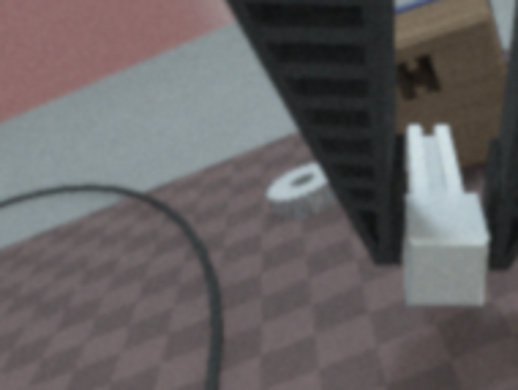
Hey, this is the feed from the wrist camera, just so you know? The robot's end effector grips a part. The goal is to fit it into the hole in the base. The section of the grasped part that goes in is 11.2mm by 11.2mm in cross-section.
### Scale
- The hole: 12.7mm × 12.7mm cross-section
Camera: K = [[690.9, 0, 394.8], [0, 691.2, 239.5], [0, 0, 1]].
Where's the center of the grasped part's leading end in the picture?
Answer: (427, 143)
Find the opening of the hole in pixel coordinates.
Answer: (416, 79)
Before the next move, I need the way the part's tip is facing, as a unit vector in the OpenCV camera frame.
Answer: [-0.01, -0.48, 0.88]
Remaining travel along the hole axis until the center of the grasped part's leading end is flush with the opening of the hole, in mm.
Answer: Hard to tell at this size: roughly 15 to 38 mm. A closer look would settle it.
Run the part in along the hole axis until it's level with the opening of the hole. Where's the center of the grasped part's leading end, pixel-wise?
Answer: (427, 112)
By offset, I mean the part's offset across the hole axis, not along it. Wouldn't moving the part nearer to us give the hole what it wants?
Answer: Yes
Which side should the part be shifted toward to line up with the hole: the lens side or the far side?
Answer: the lens side
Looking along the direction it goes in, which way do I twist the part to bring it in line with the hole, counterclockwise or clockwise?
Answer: Twist it 19.8° counterclockwise.
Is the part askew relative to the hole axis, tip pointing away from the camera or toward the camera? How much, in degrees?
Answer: 1.7 degrees away
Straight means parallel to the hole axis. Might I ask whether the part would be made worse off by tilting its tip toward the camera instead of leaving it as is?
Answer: No
